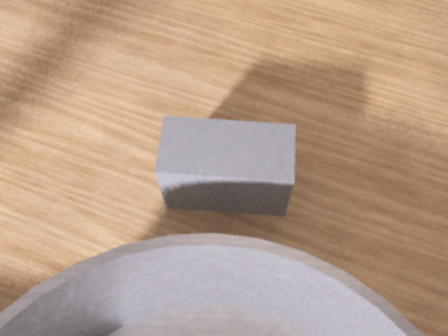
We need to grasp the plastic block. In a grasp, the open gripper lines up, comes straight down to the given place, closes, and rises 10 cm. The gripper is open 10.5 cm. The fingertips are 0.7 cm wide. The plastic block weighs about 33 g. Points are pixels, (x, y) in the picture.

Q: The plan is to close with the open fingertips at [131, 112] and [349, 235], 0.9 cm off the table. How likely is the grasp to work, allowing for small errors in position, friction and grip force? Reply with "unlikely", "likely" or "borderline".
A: borderline
